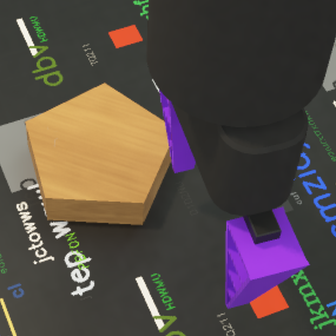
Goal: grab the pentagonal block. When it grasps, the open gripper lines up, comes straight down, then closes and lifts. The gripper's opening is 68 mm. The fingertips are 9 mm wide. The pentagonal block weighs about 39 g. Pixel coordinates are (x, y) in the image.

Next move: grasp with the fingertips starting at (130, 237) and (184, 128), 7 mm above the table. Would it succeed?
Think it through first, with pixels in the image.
Way in: clear.
The fingers overlap it by 12 mm from their tips.
Width at the pads: 47 mm
Once gripped, the pads press on it about 20° from head-on.
Weight: about 39 g
Center of mass: (99, 157), 30 mm horizontally from the middle of where it's gripped
The pads can hold that.
Answer: Yes
